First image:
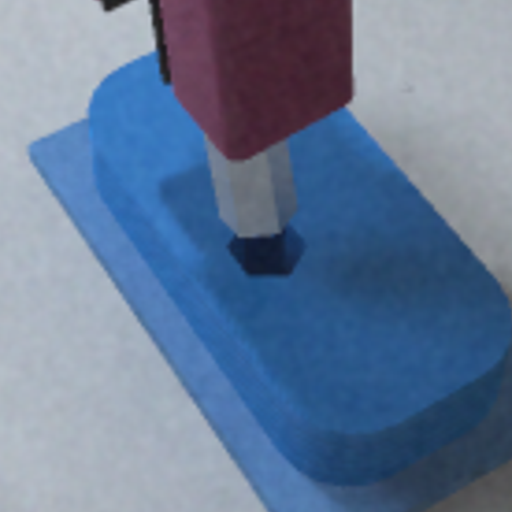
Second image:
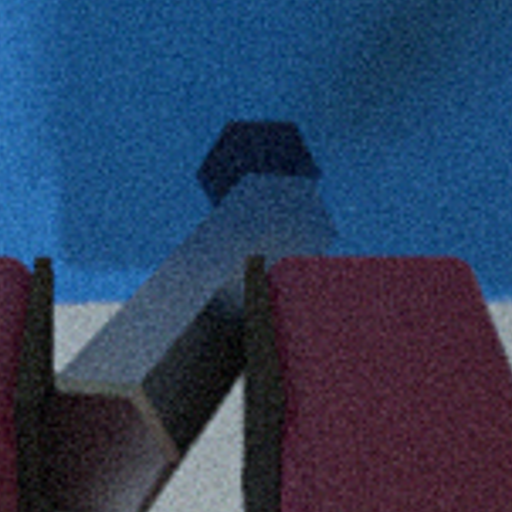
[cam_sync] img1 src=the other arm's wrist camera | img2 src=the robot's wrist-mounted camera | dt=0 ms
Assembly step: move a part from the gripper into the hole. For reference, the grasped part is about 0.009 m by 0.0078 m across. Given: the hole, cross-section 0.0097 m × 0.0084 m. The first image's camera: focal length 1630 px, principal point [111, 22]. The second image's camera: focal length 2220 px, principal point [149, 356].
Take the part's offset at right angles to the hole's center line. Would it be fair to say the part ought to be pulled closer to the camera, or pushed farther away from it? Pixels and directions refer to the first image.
pushed
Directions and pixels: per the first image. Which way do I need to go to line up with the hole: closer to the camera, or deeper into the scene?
Deeper into the scene.
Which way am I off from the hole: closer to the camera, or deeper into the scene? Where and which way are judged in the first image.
Closer to the camera.
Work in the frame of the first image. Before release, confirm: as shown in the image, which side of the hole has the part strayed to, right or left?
Left
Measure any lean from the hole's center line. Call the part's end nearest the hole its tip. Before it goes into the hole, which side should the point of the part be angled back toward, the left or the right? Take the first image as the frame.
It should be angled back toward the left.
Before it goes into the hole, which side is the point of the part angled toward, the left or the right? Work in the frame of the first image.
It's angled toward the right.
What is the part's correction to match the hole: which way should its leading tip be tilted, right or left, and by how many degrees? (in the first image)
Left, 9 degrees
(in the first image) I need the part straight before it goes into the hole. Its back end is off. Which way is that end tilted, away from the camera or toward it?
Away from the camera.
